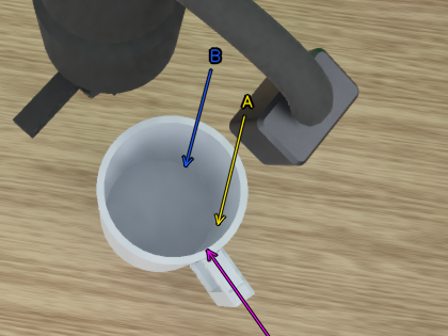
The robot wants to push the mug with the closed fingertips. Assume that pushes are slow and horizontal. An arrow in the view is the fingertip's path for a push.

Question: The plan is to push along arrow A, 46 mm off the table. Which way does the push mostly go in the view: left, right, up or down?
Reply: down

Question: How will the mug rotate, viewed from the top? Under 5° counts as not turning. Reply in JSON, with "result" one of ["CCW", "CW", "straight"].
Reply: {"result": "CW"}
